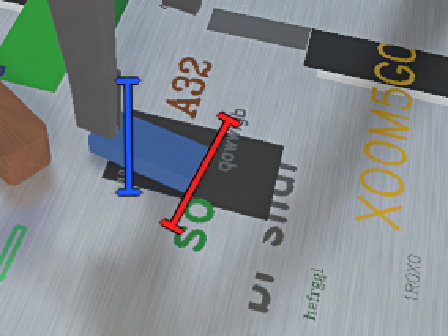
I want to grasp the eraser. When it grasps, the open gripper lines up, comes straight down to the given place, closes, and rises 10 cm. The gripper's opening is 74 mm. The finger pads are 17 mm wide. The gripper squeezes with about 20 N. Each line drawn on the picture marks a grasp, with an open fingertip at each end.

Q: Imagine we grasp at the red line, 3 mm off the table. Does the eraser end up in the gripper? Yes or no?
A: Yes
